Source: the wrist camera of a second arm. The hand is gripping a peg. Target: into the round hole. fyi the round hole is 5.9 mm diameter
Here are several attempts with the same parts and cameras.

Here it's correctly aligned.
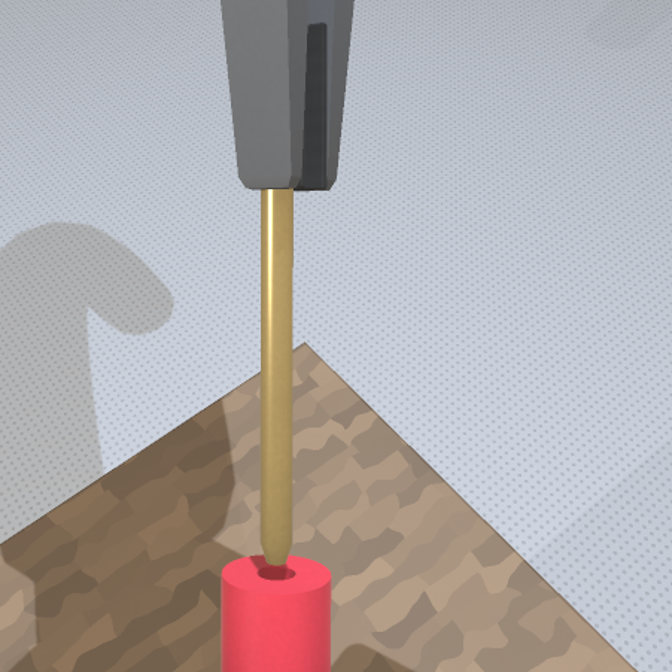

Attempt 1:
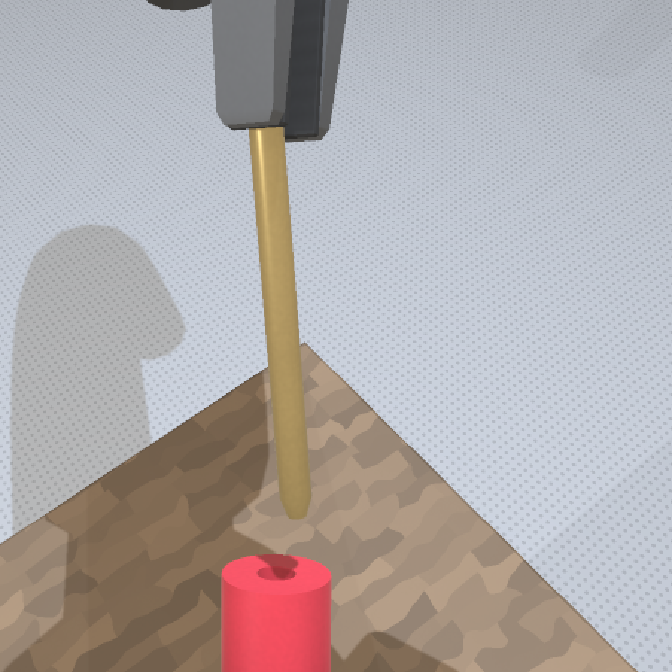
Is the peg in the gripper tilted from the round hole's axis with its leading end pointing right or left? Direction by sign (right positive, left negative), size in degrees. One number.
5

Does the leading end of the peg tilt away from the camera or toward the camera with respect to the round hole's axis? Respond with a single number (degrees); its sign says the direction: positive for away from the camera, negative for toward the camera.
7

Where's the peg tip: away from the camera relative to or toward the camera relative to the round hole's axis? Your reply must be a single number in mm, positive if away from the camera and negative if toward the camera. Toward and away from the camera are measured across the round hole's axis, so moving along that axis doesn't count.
-1.9

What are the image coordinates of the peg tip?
(297, 515)

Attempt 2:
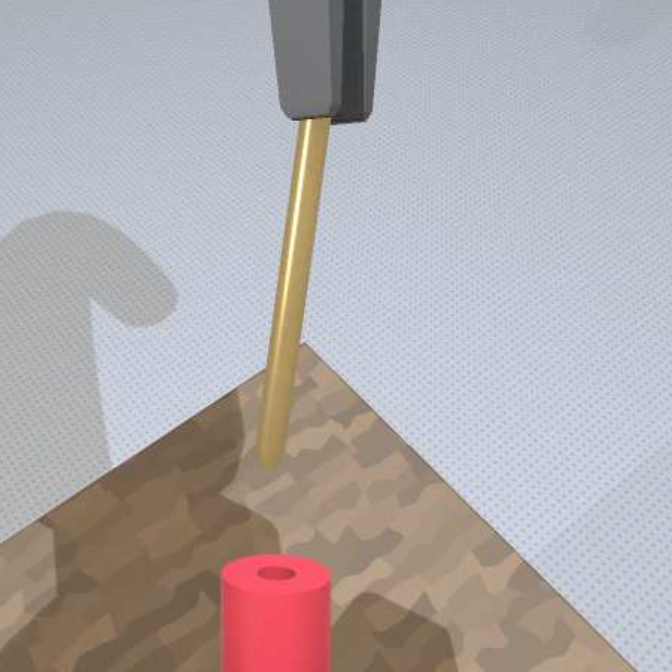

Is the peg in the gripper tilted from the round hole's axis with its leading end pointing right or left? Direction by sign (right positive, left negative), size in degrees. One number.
-8

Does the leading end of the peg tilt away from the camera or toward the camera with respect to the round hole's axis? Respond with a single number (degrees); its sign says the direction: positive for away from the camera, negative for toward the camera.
2

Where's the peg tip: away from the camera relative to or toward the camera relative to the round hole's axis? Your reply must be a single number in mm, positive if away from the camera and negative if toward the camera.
9.8

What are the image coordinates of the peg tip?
(267, 466)

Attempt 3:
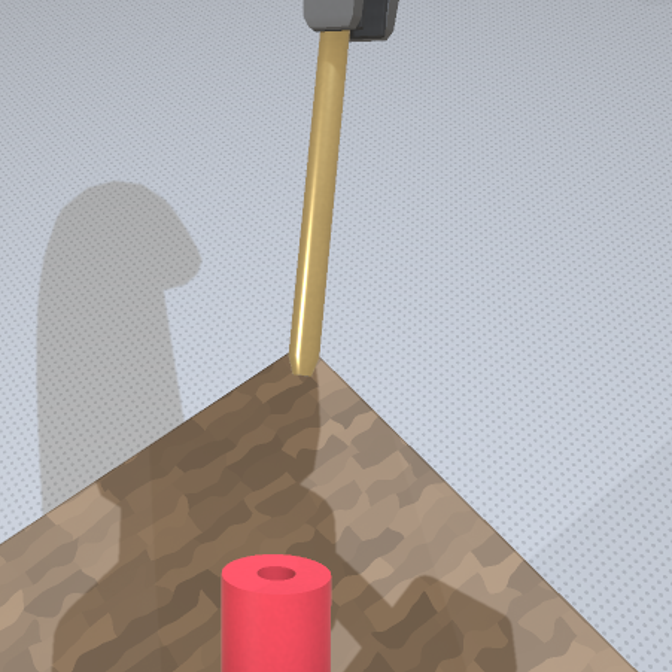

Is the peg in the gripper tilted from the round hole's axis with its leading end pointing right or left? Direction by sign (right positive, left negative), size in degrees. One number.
-5

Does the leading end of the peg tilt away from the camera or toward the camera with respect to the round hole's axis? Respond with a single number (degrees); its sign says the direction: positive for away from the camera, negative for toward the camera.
-10

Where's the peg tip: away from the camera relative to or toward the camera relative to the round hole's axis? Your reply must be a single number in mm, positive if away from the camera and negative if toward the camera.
6.1

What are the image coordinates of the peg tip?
(302, 375)

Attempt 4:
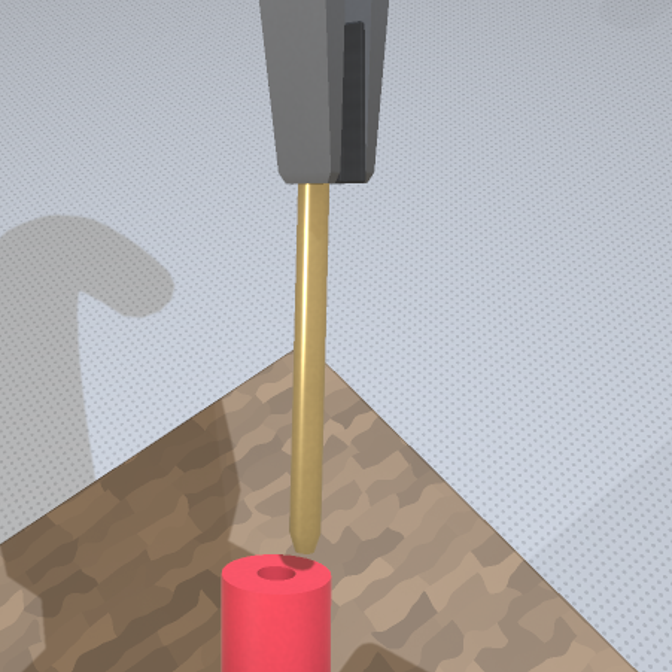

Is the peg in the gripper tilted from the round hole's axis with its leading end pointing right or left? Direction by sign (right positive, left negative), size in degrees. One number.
-1

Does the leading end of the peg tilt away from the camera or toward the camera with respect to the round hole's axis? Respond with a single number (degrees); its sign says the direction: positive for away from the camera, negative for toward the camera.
-4

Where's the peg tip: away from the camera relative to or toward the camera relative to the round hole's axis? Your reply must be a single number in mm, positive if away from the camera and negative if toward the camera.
1.3

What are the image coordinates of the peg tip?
(304, 551)

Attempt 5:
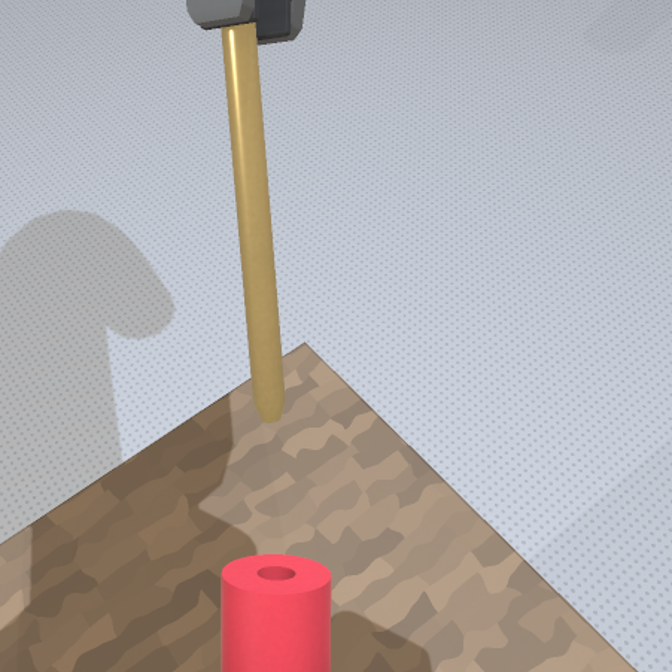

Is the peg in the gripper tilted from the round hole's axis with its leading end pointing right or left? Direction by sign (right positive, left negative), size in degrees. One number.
5

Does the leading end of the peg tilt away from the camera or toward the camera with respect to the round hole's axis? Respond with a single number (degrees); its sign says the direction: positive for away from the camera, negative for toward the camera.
8

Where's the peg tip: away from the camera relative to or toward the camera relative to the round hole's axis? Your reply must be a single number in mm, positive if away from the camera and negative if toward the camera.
-0.9

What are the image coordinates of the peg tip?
(270, 419)

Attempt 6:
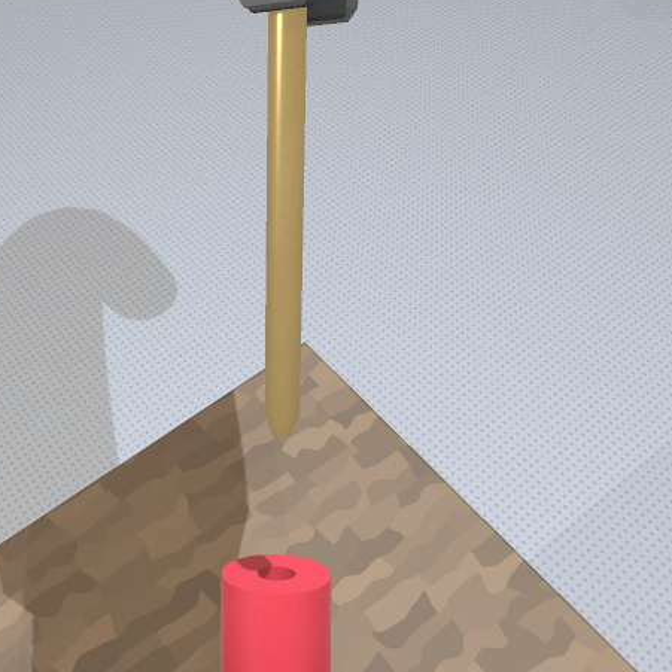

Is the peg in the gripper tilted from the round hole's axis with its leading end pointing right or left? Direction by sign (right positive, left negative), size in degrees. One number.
-1

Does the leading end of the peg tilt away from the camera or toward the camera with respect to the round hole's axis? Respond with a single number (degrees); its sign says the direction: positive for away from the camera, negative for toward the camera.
11

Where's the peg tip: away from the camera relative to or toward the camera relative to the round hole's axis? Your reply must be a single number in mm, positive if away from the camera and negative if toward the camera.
-10.3

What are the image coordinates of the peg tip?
(281, 433)

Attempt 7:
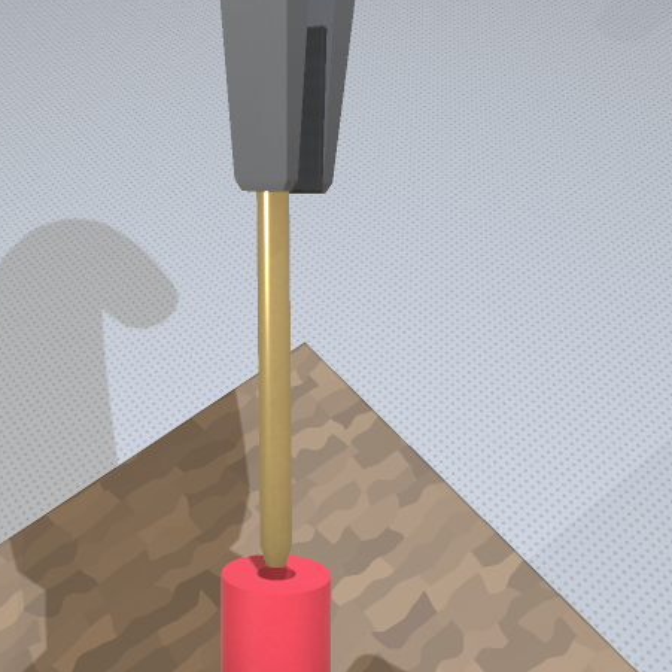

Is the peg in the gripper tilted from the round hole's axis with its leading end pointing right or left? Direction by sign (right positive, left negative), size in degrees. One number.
1

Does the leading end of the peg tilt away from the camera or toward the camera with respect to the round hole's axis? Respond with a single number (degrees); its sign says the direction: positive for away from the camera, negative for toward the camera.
0

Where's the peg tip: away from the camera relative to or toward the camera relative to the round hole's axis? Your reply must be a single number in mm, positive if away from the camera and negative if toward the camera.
0.0

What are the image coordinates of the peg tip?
(276, 564)
